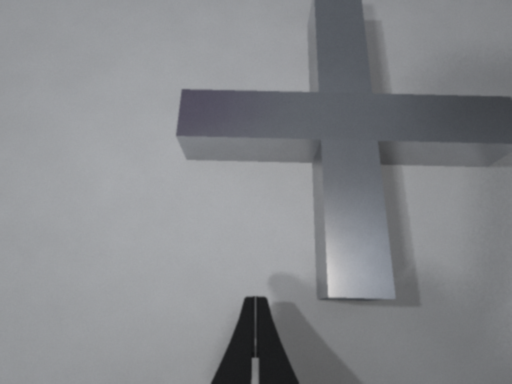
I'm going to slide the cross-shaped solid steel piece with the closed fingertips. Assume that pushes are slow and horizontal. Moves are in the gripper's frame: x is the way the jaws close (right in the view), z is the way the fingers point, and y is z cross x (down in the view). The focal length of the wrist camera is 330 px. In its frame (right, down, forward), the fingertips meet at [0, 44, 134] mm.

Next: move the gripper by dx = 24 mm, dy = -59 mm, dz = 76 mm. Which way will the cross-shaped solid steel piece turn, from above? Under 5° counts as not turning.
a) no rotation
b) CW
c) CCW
b
